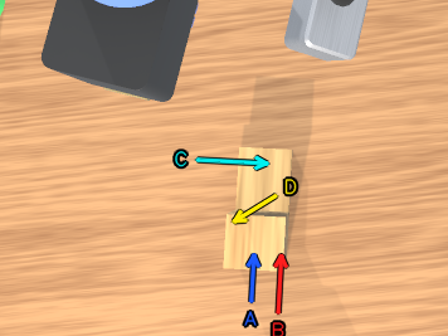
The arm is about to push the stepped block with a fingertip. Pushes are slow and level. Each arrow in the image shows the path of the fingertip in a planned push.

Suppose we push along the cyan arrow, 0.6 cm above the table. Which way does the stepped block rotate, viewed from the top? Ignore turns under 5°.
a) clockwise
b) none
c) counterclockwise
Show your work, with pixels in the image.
The push goes from [197, 159] to [266, 163].
In the image, it goes mostly right.
The center of mass is at [259, 226]. Projected to the push's height, it's at [262, 223].
The push's line passes above the center of mass.
Pushing right, above the center of mass, turns it clockwise.
Answer: a
